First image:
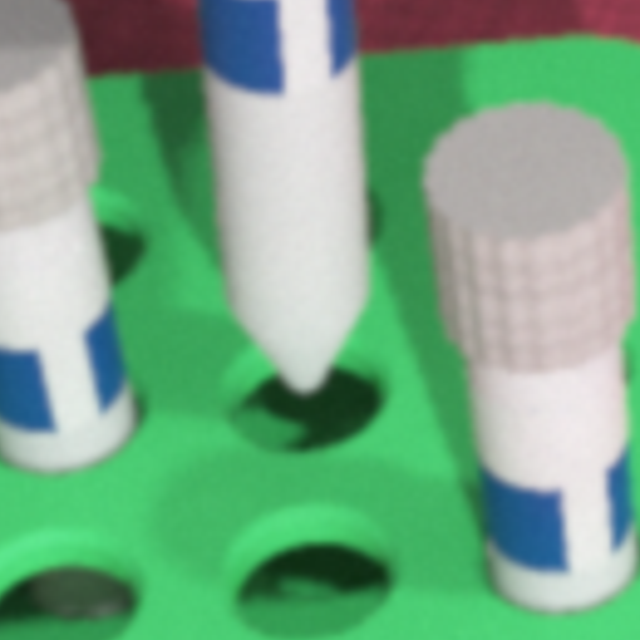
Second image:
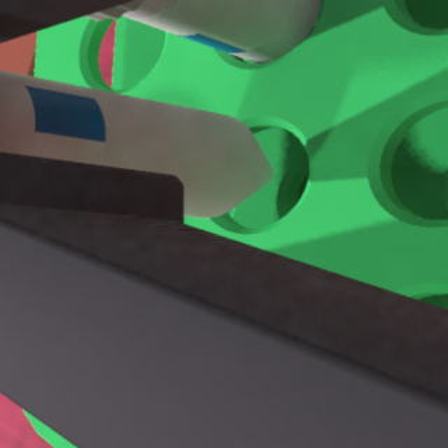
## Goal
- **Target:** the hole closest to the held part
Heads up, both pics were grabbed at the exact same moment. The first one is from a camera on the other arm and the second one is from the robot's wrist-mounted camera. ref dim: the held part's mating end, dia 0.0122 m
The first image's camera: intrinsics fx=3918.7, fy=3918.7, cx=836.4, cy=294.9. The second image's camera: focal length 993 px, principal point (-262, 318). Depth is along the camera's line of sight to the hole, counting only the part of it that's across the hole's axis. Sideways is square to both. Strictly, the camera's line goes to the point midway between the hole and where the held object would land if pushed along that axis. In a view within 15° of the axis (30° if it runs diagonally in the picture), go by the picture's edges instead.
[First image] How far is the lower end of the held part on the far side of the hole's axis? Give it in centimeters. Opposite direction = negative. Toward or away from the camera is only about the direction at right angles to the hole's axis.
0.12

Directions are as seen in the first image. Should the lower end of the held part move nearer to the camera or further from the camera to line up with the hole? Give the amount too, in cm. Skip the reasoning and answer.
0.12 cm nearer

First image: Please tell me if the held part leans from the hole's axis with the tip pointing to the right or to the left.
Left

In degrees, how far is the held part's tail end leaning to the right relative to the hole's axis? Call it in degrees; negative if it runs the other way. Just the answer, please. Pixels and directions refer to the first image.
3
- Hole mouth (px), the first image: (305, 389)
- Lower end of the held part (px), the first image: (304, 377)
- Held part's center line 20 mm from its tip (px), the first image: (291, 209)
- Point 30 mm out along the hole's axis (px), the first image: (263, 133)
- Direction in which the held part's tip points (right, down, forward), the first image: [-0.04, 0.71, 0.70]
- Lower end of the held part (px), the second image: (261, 173)
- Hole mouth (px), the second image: (252, 175)
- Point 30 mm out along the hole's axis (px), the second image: (97, 137)
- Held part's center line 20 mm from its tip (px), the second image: (162, 159)
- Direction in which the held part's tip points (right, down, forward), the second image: [0.84, 0.00, 0.54]
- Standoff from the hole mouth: 0.02 cm
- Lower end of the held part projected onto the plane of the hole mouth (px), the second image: (262, 174)
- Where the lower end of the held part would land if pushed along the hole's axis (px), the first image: (304, 379)

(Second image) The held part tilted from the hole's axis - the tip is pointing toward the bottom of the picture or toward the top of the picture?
Up

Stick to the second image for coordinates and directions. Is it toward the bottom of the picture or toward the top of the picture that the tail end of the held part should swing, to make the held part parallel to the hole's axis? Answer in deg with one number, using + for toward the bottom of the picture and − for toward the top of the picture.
-3
